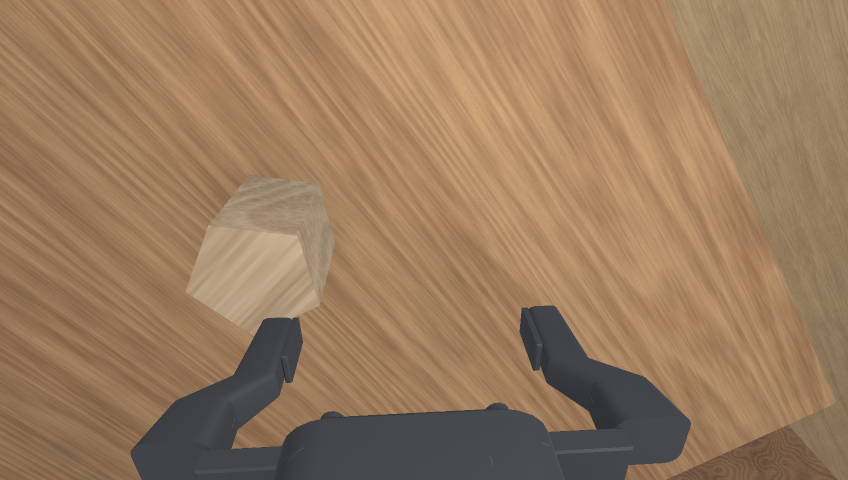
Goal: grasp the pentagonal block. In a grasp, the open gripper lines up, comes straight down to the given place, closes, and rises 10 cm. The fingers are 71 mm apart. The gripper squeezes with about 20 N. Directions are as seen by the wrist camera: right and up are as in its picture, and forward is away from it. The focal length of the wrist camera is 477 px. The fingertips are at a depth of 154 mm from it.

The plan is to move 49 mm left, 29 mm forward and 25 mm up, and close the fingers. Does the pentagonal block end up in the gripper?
Yes.

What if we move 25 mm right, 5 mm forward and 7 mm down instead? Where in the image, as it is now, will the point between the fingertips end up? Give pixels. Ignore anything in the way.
[485, 342]

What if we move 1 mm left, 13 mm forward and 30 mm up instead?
[409, 232]

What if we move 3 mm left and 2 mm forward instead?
[403, 323]

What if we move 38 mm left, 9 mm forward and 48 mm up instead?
[300, 180]
